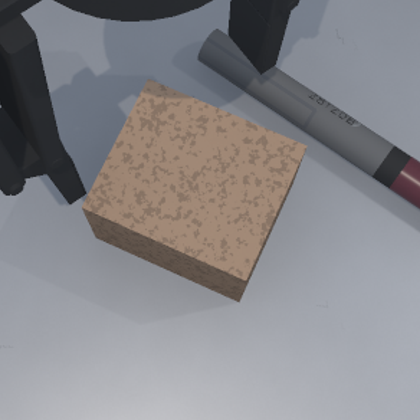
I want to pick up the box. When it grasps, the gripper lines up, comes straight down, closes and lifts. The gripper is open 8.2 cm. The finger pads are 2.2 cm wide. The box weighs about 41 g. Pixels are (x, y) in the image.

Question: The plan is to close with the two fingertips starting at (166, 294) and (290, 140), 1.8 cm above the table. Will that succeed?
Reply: Yes
